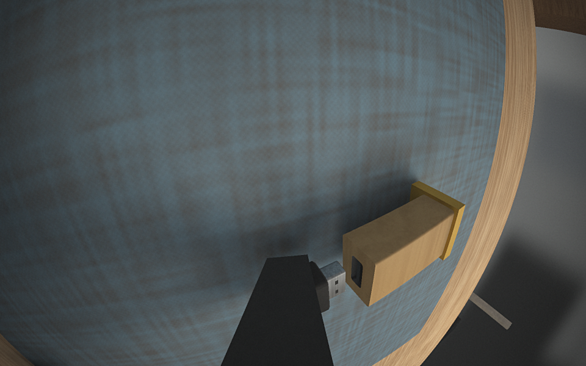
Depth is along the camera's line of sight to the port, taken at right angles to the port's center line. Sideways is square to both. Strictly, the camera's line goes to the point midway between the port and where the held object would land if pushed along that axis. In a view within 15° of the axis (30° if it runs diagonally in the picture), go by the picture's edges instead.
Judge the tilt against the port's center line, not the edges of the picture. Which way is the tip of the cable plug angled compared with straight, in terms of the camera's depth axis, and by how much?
Toward the camera, 3°

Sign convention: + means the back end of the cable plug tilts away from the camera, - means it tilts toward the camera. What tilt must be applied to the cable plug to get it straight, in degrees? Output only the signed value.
-3

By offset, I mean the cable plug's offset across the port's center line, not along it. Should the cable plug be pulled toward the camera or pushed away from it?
pushed

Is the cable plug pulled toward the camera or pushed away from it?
pulled

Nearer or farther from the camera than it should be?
nearer

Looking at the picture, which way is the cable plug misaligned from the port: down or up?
Up

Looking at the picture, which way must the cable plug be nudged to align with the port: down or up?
Down
